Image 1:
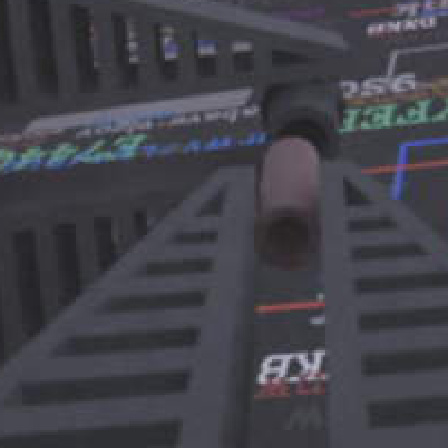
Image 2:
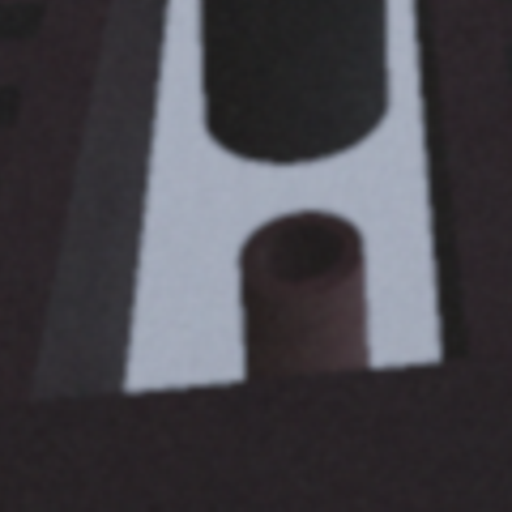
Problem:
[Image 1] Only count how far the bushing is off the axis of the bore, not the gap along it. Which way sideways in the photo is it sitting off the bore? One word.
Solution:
left
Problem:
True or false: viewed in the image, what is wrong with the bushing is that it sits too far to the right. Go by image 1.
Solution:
False
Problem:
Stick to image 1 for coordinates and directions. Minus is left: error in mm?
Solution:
-2 mm
